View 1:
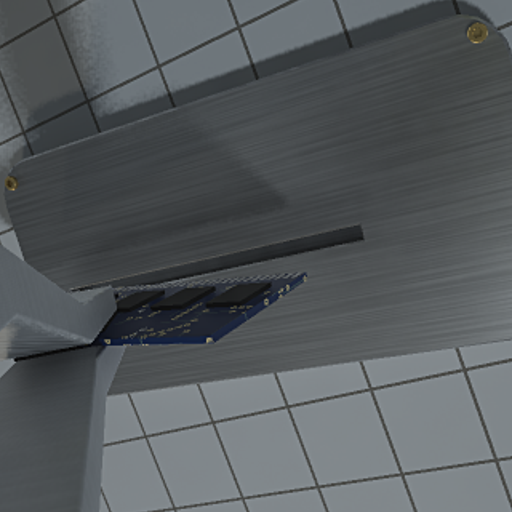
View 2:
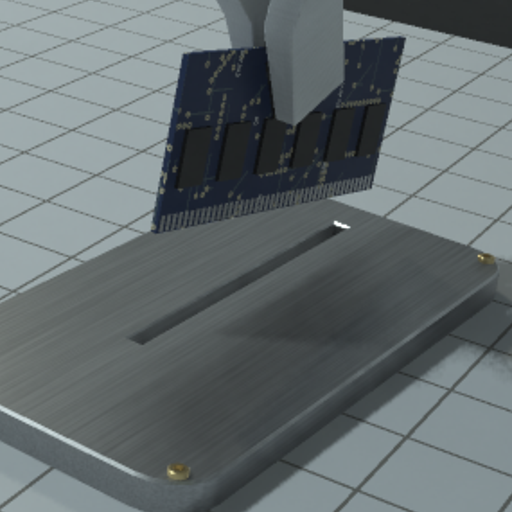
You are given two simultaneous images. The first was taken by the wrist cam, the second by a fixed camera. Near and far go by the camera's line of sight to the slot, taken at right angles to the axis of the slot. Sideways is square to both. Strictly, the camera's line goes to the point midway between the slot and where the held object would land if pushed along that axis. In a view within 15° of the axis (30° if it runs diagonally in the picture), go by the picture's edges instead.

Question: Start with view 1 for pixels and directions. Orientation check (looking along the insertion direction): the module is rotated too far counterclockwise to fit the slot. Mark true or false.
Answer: False

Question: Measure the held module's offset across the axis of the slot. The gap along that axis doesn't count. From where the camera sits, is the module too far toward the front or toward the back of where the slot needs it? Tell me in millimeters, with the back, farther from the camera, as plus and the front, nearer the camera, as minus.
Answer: +6 mm

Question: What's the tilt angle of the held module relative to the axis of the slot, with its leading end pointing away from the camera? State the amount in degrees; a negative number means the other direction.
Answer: -8

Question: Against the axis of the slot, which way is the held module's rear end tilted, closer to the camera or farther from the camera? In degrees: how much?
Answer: 8° farther
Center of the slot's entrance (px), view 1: (202, 267)
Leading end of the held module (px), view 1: (153, 287)
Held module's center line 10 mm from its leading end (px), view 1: (128, 299)
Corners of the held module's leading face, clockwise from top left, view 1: (38, 293), (298, 272), (299, 279), (40, 299)
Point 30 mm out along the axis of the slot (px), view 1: (145, 300)
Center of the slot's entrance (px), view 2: (246, 277)
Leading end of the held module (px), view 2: (270, 208)
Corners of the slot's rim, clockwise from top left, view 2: (127, 337), (334, 222), (347, 226), (142, 343)
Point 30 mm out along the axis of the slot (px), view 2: (262, 157)
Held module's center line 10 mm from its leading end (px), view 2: (278, 167)
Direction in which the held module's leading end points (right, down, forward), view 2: [-0.15, 0.93, 0.32]
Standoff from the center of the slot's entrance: 16 mm
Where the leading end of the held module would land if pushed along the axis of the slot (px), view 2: (262, 269)
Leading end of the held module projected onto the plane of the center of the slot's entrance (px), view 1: (181, 271)

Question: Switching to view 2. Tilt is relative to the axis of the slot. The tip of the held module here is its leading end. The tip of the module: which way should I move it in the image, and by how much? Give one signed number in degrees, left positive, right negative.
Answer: -4°

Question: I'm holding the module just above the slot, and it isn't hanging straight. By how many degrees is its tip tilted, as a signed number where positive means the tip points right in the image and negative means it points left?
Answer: -4°
